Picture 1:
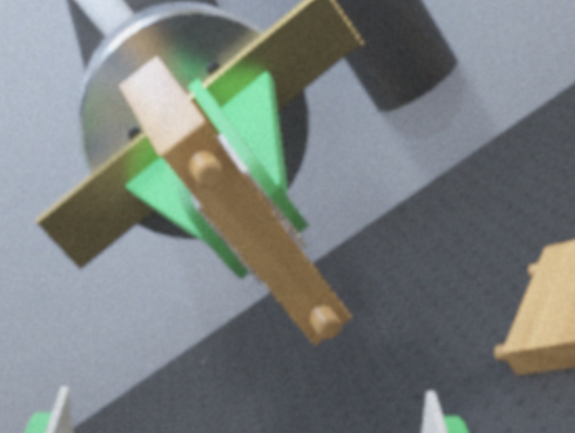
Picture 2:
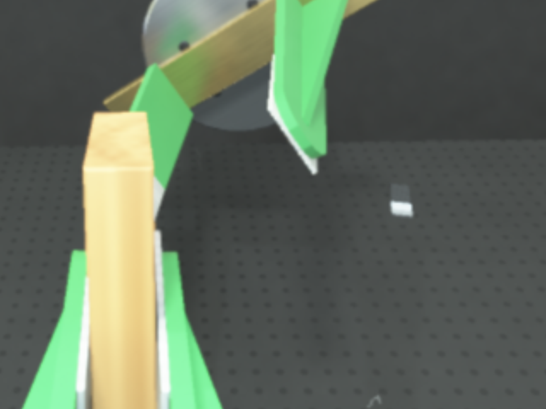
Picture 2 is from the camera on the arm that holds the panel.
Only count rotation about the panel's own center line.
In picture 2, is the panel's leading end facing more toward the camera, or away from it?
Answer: Away
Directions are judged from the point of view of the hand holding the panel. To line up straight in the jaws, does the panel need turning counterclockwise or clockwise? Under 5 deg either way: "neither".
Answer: neither
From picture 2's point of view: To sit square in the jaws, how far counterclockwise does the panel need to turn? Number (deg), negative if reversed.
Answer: -2.0
